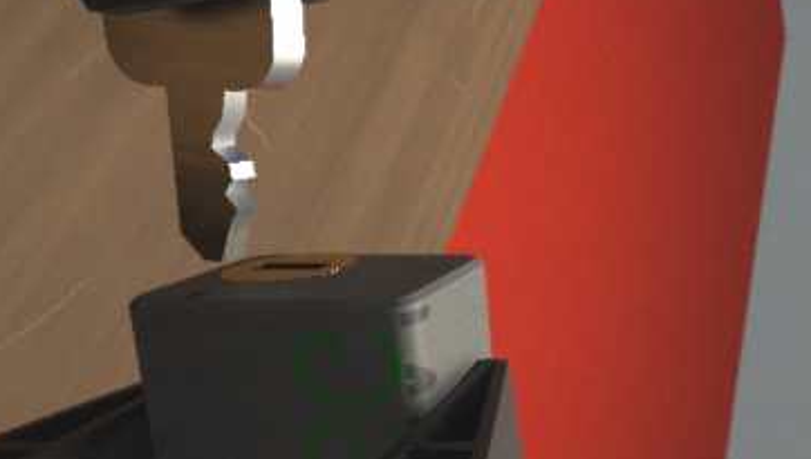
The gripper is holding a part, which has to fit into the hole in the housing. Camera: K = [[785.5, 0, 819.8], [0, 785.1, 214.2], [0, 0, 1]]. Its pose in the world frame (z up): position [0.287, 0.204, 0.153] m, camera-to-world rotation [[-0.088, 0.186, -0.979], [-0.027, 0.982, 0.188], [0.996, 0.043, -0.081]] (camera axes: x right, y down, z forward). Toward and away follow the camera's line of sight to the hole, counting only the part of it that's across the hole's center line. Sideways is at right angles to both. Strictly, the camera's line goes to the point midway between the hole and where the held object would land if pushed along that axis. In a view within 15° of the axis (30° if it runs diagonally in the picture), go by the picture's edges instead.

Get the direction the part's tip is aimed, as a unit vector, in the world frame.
[0.01, 1.00, -0.02]

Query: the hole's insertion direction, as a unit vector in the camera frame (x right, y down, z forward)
[0.00, 0.98, 0.19]

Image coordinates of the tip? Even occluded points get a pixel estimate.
x=223, y=258

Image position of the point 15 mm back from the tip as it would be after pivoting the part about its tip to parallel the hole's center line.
x=205, y=130

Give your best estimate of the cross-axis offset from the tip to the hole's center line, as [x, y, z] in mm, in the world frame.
[-6.8, -0.1, 2.7]

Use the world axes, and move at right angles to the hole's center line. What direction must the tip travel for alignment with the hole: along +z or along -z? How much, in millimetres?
2.7 mm +z

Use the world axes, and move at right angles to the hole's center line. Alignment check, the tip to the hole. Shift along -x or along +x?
-x

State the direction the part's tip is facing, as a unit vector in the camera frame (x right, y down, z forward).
[-0.05, 0.98, 0.18]

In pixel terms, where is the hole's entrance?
x=291, y=266

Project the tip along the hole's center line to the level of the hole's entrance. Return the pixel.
x=227, y=280

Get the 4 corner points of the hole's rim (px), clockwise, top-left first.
x=248, y=269, x=265, y=263, x=333, y=263, x=318, y=269

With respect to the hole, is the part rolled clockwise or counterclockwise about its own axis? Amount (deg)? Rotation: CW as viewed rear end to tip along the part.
11.3° clockwise

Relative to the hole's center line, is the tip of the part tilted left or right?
Left

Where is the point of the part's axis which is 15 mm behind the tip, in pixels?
x=212, y=130

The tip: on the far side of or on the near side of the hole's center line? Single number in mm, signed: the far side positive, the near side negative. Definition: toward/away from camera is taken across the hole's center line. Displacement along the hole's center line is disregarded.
-3.3

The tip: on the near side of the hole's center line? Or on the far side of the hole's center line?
Near side

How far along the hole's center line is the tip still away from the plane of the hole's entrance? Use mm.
2.6 mm

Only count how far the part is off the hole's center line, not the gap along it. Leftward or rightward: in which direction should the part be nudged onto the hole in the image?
Rightward

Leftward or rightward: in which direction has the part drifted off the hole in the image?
Leftward
